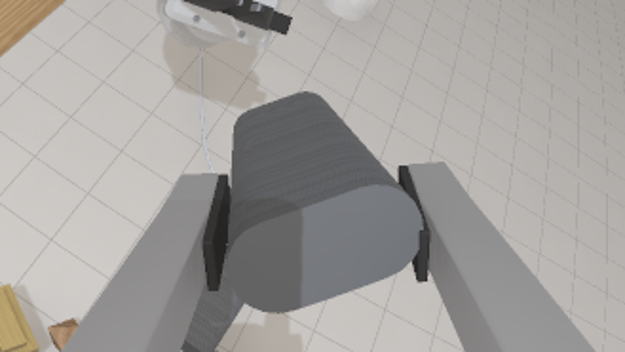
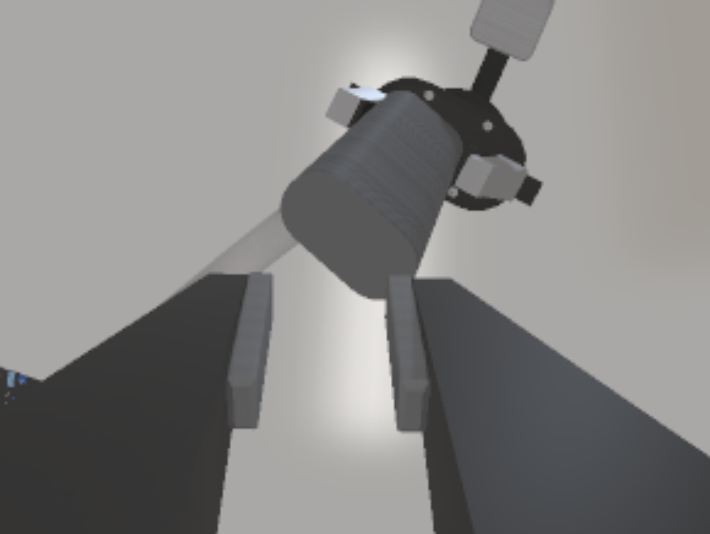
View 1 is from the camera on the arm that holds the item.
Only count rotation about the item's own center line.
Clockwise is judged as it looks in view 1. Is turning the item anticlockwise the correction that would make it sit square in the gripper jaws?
no
